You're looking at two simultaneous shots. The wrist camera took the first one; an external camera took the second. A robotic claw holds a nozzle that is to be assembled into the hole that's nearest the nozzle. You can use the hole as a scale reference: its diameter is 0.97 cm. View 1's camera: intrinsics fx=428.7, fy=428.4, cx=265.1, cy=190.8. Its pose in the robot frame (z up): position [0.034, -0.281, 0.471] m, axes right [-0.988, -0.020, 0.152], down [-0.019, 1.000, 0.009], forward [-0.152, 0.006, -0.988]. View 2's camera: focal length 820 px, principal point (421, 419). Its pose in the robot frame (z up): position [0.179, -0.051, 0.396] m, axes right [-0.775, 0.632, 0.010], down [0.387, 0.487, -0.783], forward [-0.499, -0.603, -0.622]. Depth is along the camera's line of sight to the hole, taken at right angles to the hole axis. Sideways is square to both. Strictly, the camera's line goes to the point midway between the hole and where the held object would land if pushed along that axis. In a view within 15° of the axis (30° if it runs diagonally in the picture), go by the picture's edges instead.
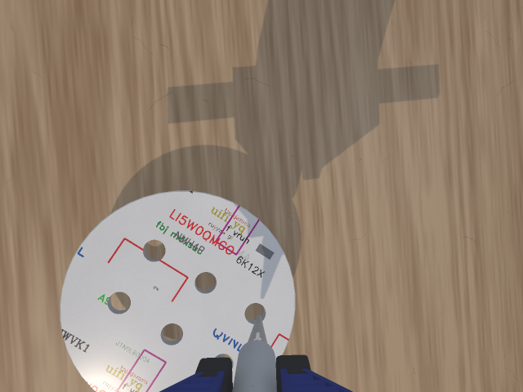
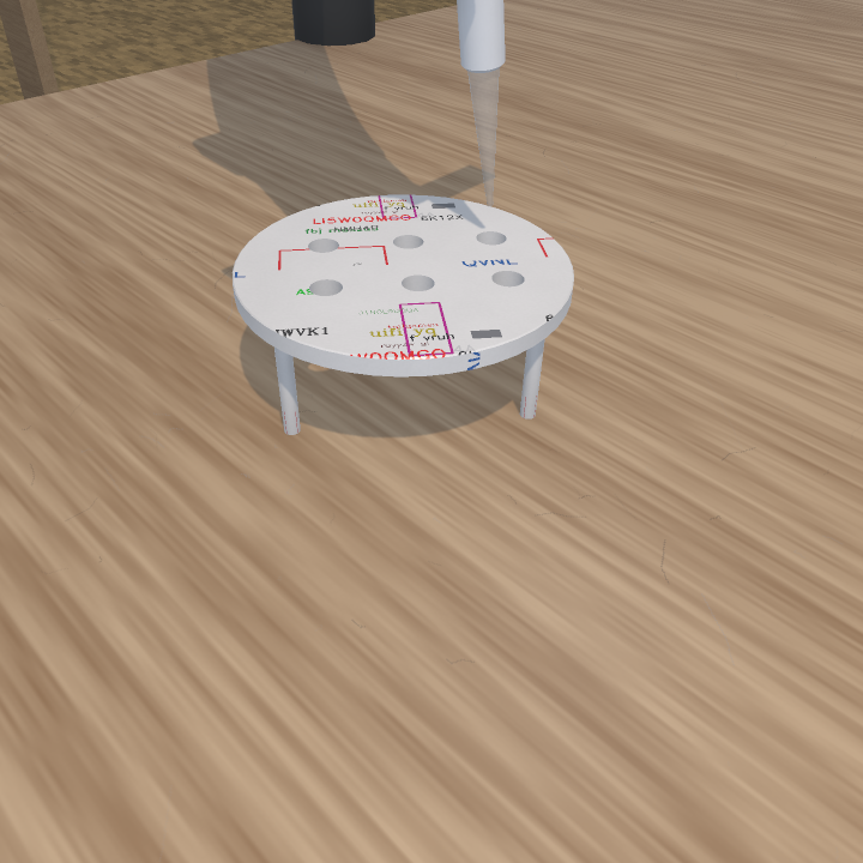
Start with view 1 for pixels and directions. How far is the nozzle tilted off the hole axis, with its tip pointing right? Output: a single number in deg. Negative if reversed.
+8.3

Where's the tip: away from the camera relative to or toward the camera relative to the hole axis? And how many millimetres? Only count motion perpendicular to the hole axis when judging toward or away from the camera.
1.6 mm toward
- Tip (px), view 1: (259, 316)
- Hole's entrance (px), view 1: (255, 313)
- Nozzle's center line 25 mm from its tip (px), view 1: (257, 337)
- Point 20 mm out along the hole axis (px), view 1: (261, 327)
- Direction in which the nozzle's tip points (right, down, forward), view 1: [0.00, -0.02, 1.00]
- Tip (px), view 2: (490, 205)
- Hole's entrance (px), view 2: (491, 238)
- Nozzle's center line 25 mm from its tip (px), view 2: (486, 129)
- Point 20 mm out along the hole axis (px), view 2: (495, 177)
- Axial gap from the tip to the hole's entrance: 10.4 mm
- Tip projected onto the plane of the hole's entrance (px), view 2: (488, 235)
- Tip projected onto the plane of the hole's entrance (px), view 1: (255, 309)
